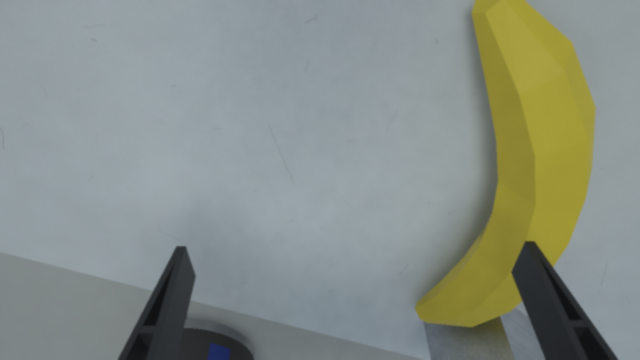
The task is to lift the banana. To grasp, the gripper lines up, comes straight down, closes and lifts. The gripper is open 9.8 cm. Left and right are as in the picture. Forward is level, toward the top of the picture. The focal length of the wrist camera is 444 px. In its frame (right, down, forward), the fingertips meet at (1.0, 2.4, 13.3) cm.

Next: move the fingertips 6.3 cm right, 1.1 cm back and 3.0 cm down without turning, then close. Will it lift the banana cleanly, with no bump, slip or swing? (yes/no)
yes

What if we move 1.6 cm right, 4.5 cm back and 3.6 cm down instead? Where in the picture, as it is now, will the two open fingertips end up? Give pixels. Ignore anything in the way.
(265, 259) and (493, 256)

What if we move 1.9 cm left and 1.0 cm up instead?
(116, 290) and (462, 285)

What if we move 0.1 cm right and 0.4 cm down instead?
(197, 250) and (516, 246)

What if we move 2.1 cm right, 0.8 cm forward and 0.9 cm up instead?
(256, 271) and (614, 266)

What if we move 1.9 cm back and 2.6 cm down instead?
(215, 236) and (478, 233)

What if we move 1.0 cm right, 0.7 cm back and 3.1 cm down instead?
(240, 204) and (511, 200)
